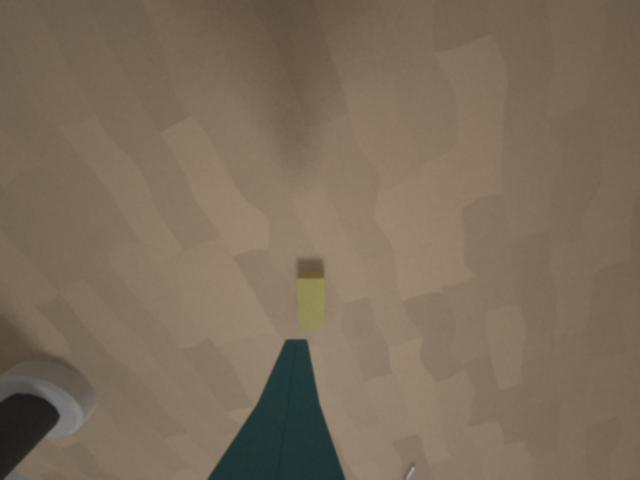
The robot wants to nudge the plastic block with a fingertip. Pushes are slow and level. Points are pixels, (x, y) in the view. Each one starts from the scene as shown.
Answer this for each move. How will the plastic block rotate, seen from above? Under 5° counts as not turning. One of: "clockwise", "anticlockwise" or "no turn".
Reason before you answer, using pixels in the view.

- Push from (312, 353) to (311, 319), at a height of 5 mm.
Center of mass: (311, 300)
The line of the push goes through the center of mass.
That leaves almost no lever to turn it.
Answer: no turn

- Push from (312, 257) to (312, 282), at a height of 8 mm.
Center of mass: (311, 300)
Looking along the push, its line passes 2 mm left of the center of mass.
That leaves almost no lever to turn it.
Answer: no turn
